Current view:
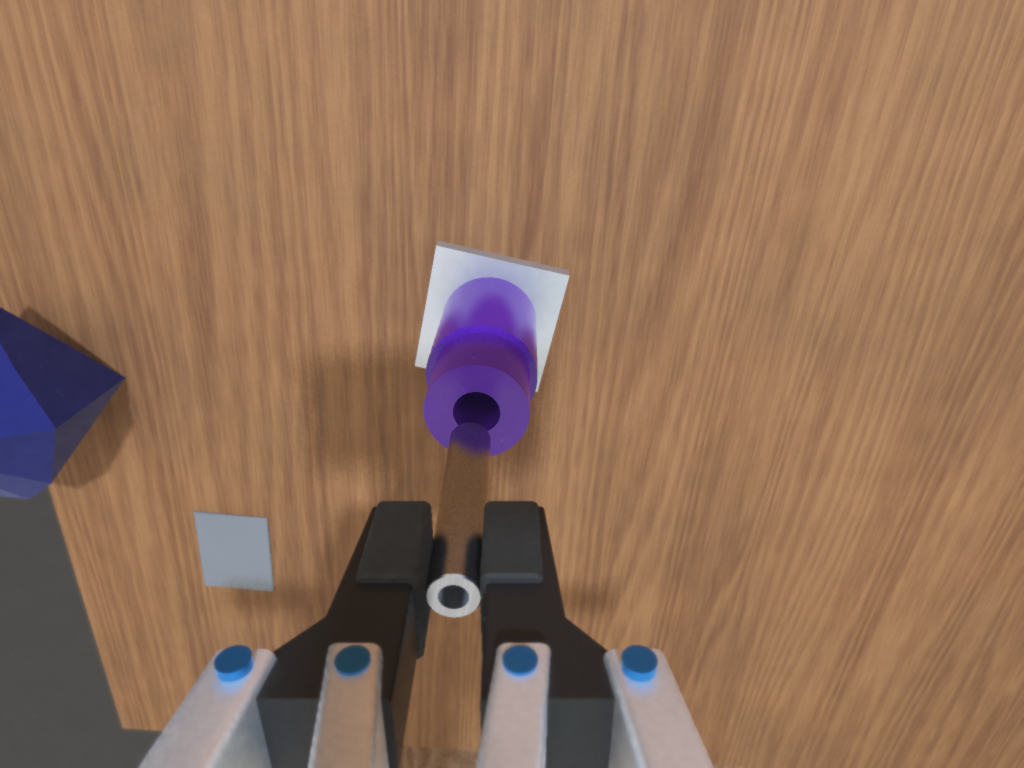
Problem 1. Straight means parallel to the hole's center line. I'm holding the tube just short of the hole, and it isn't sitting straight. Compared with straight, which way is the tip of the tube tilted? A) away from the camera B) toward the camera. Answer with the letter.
A

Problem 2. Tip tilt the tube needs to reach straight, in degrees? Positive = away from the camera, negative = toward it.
-2°

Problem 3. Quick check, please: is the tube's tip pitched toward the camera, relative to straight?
No

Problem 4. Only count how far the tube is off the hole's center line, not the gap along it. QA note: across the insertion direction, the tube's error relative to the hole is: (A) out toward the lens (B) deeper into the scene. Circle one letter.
B

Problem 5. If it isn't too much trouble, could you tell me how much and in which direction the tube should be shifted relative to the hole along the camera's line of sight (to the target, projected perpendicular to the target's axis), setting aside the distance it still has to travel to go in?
3.5 mm toward the camera

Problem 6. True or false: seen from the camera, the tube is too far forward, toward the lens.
False
